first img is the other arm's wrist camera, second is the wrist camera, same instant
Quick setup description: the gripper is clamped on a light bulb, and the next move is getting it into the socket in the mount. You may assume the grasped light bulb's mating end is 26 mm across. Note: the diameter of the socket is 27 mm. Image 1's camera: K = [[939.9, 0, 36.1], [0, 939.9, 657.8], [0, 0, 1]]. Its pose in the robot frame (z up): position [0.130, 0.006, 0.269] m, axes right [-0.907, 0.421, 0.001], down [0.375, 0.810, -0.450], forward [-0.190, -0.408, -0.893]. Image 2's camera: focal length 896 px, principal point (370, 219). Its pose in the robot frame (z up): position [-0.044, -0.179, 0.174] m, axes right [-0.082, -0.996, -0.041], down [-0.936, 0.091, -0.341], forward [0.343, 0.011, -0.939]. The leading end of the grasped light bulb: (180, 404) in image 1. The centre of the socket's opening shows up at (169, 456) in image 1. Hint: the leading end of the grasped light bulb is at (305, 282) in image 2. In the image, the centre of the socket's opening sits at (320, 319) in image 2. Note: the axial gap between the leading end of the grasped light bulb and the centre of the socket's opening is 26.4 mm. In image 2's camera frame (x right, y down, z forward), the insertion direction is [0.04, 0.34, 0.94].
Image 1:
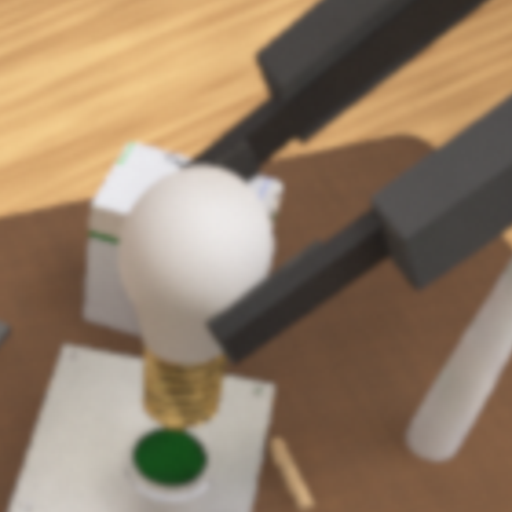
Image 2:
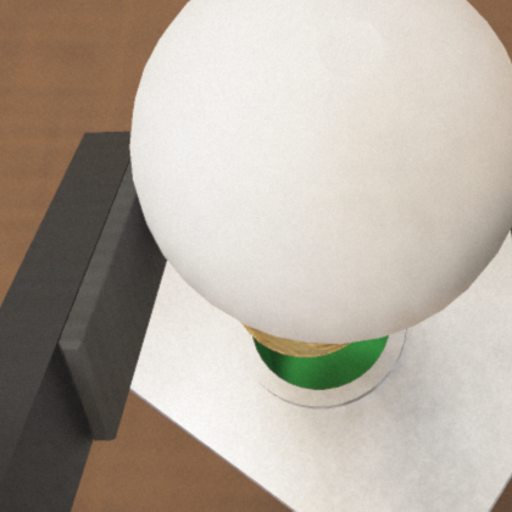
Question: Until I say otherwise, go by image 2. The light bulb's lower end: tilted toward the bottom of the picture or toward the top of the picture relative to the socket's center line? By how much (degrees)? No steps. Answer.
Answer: 0°

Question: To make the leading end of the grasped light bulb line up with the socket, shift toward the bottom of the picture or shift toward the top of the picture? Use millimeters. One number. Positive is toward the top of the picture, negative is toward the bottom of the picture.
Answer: 0

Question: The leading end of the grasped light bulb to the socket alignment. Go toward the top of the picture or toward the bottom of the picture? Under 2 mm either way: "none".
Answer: none
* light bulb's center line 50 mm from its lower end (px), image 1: (193, 263)
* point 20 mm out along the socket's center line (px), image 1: (177, 418)
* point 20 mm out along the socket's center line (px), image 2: (309, 291)
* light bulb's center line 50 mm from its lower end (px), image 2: (329, 160)
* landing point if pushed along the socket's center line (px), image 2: (320, 320)
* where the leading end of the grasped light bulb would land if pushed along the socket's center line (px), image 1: (170, 456)

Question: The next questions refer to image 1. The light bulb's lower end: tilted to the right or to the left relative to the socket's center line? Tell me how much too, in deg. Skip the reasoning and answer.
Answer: right, 5°

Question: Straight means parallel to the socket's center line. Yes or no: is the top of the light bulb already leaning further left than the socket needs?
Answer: yes
